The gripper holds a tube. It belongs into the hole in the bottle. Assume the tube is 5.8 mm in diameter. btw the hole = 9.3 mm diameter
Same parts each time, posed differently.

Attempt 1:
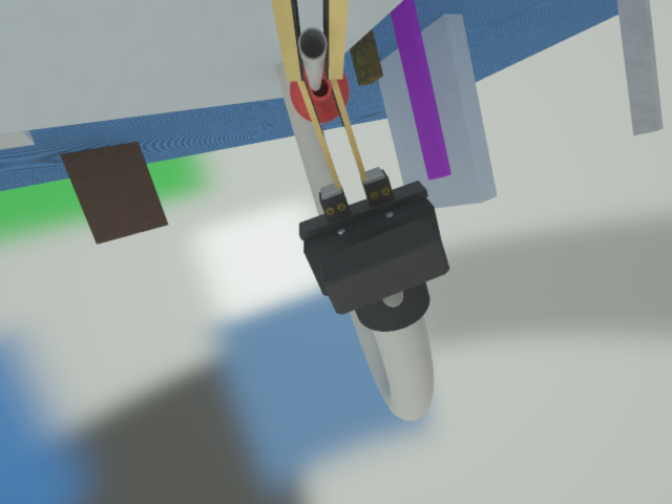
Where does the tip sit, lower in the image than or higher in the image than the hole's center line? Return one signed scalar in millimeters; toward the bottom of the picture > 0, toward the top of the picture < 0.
-1
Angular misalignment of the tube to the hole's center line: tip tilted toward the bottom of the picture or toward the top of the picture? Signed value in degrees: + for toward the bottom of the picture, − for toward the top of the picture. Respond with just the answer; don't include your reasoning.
0.0
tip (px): [315, 84]
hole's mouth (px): [320, 87]
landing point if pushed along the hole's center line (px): [315, 84]

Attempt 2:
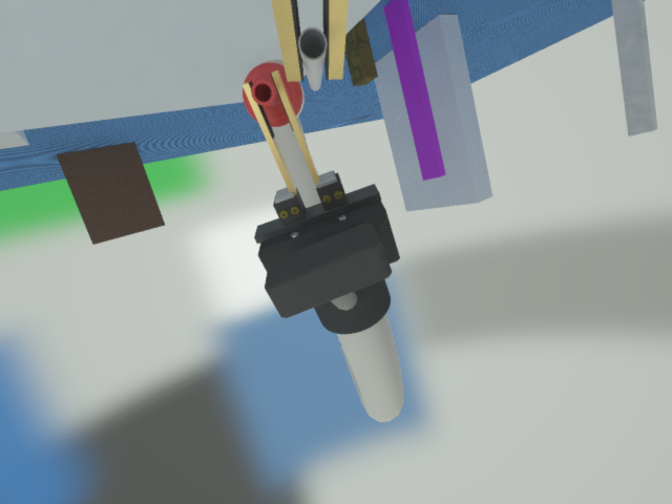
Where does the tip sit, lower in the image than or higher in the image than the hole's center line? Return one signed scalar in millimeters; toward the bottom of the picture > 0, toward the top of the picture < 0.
-4
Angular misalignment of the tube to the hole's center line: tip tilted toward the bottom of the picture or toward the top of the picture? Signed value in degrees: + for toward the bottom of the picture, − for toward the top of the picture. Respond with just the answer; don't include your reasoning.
0.0
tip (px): [315, 84]
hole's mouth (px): [263, 92]
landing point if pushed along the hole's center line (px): [315, 85]

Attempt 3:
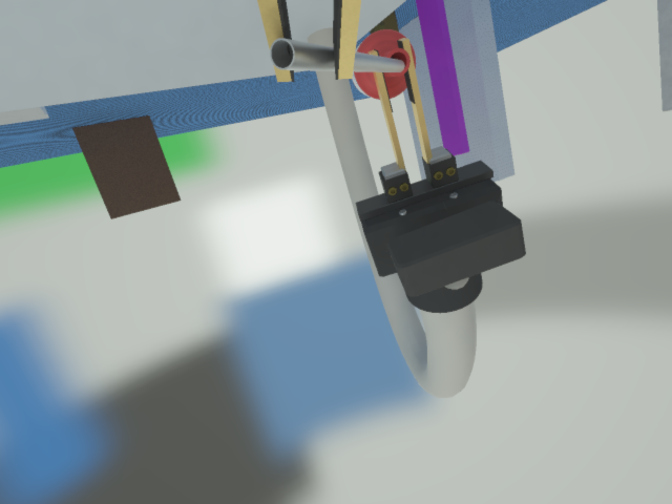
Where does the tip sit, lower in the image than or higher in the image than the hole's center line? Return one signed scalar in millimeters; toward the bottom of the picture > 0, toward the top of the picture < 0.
2
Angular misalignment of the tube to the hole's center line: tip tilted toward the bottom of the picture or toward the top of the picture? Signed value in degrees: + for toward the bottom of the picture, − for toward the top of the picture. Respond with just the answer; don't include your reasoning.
-0.9
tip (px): [398, 66]
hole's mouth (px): [398, 62]
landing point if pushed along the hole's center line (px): [398, 66]
